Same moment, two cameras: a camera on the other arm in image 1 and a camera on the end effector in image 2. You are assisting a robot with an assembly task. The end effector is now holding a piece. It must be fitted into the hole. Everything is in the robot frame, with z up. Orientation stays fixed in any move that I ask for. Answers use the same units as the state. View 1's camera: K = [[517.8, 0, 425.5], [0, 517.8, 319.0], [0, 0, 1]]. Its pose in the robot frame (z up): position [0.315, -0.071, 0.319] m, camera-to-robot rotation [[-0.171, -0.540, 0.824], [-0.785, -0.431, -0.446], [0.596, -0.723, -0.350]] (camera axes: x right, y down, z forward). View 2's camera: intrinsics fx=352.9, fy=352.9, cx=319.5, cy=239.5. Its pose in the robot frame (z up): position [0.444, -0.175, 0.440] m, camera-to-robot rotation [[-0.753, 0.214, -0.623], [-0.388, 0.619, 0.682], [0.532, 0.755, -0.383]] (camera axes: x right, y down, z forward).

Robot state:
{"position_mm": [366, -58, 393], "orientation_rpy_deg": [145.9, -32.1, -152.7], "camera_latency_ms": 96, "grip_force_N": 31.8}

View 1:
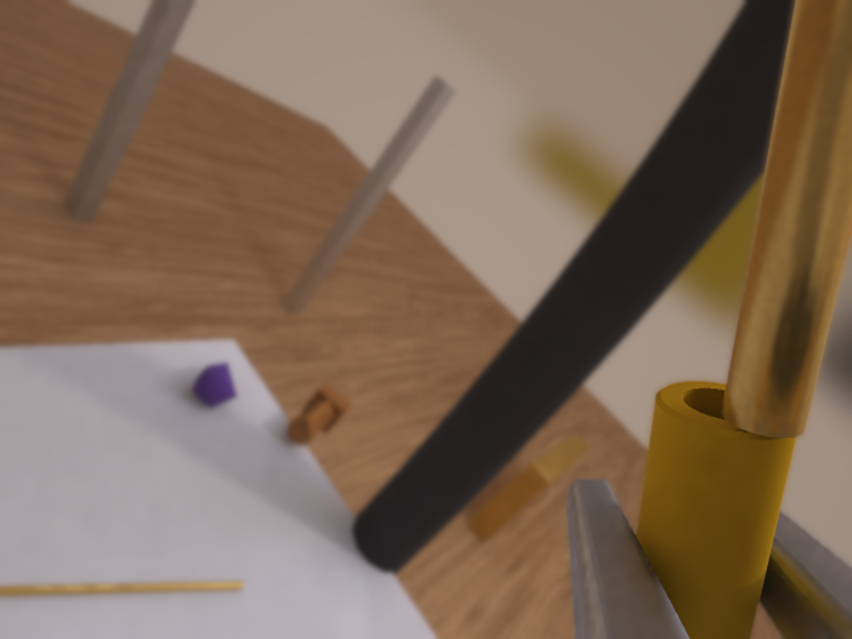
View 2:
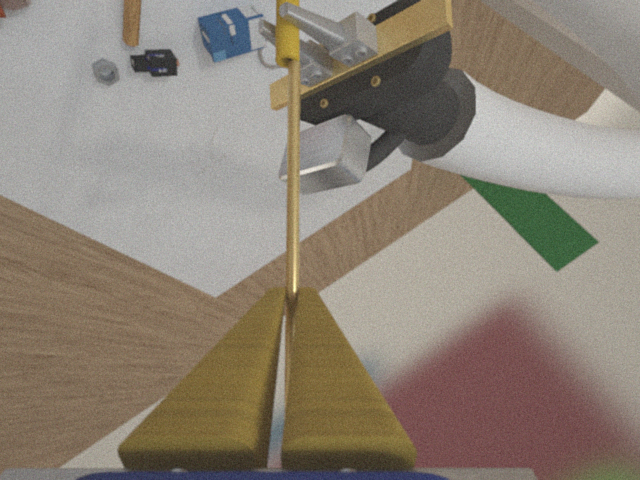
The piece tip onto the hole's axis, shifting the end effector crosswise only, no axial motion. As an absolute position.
[369, -58, 392]
